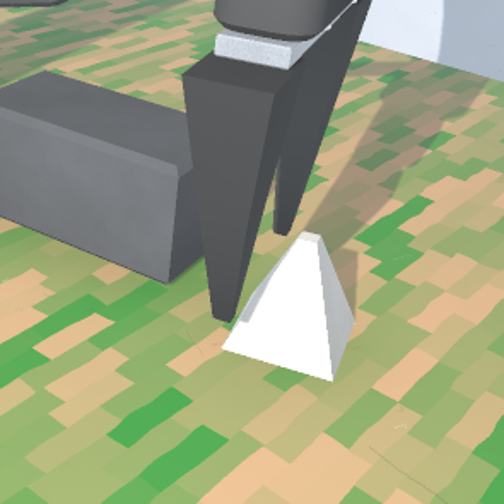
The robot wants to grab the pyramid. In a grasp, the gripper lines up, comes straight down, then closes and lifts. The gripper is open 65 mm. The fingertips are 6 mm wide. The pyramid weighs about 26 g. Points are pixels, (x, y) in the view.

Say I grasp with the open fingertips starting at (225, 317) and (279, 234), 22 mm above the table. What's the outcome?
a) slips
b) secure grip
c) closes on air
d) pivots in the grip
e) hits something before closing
c
